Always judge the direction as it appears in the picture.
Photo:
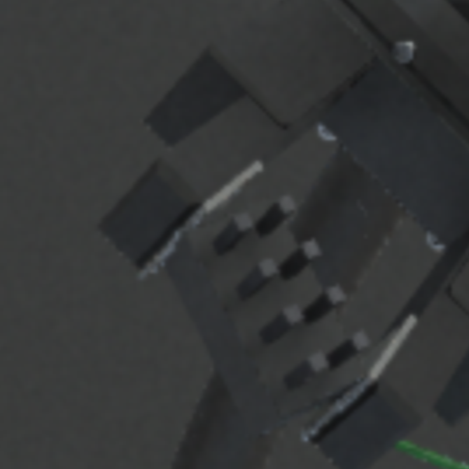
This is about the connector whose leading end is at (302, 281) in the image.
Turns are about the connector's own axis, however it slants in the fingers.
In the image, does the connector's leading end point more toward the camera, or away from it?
toward
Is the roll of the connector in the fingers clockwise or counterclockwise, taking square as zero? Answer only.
clockwise
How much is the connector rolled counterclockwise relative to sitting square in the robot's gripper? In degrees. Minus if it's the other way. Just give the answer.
-19
